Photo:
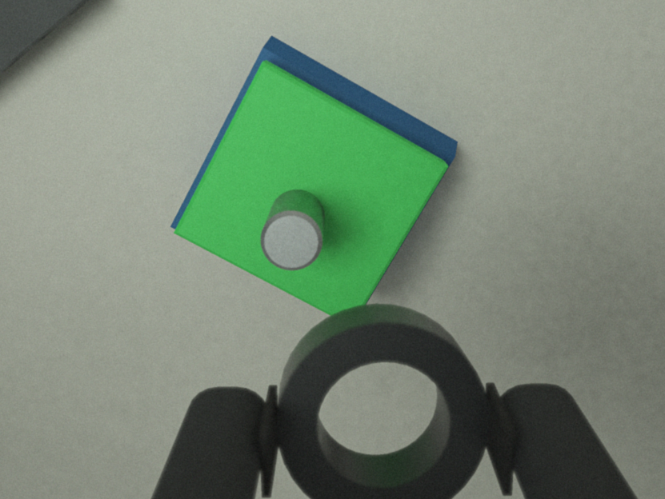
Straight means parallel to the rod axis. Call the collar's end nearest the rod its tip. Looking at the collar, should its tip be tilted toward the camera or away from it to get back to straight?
toward
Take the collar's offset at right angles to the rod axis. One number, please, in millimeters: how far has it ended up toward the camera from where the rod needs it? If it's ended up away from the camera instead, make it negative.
-7.5 mm
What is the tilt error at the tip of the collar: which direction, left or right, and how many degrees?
Left, 2°
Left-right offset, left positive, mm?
-18.5 mm
